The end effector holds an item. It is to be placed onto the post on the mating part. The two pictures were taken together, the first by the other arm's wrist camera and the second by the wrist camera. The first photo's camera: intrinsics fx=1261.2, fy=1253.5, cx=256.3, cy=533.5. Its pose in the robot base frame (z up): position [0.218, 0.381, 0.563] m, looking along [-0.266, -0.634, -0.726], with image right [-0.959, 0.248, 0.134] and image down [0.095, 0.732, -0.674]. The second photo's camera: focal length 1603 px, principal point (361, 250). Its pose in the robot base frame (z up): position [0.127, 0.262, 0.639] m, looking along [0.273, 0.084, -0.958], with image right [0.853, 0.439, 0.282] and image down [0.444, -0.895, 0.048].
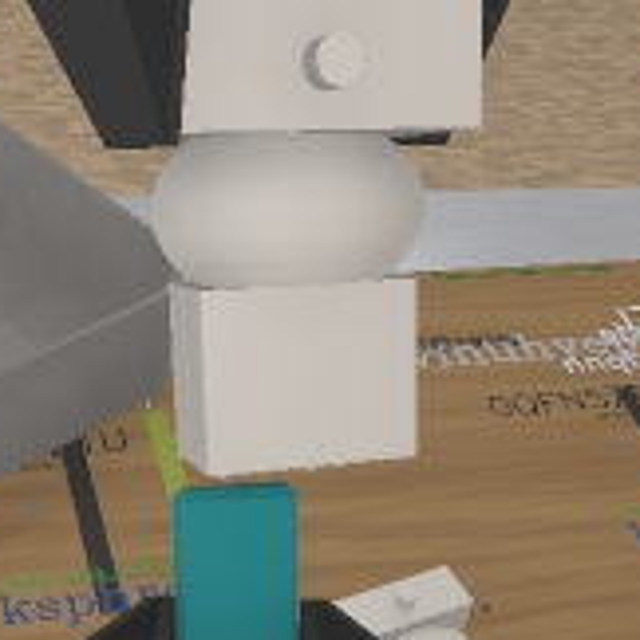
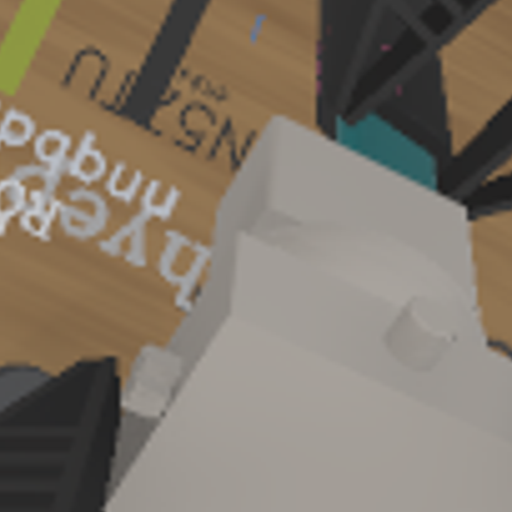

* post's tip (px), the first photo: (234, 486)
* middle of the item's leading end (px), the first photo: (295, 455)
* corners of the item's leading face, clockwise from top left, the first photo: (175, 454), (370, 435), (420, 457), (208, 478)
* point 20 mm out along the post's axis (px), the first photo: (231, 316)
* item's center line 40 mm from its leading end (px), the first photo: (285, 100)
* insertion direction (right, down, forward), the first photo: [0.01, 0.96, 0.29]
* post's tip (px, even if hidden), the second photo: (390, 229)
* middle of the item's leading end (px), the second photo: (342, 209)
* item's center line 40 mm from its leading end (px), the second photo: (340, 428)
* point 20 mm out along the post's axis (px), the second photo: (395, 321)
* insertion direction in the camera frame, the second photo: [-0.01, -0.51, 0.86]
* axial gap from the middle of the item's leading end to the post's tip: 3 mm
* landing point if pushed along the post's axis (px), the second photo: (342, 195)
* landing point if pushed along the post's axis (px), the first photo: (295, 483)

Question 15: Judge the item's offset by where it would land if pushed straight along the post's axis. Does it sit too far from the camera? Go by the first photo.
Yes.

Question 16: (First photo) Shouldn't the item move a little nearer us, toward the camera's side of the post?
Yes

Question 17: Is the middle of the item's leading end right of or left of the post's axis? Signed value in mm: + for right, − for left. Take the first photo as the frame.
7

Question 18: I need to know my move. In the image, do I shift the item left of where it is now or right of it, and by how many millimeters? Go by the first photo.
Left of it, 7 mm

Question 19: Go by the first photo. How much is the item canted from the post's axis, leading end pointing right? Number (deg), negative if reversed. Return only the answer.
1

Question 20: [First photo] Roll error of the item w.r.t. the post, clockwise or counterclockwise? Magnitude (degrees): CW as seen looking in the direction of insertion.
counterclockwise, 9°

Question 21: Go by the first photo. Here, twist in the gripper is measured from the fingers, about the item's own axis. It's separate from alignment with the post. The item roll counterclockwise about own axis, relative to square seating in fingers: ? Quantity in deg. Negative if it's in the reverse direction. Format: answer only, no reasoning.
-29

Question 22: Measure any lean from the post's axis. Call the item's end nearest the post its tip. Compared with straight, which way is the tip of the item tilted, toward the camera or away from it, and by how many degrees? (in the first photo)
Toward the camera, 2°

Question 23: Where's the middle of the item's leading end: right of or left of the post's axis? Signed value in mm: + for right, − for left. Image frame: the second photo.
-6

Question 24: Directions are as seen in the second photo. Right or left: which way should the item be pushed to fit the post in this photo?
It should be pushed to the right.
